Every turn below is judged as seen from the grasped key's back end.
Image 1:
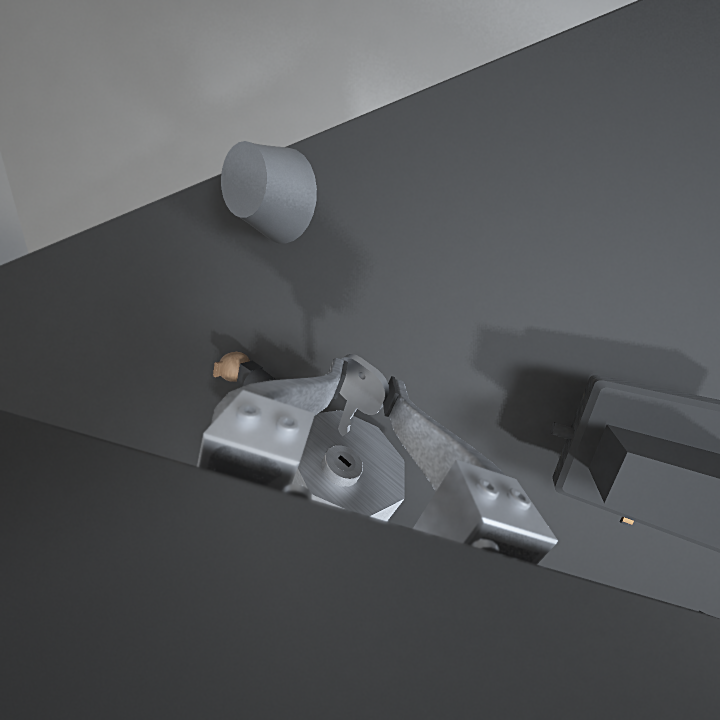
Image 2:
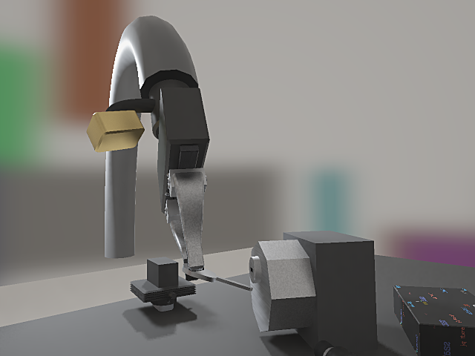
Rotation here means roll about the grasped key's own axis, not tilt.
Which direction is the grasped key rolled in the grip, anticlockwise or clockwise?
clockwise
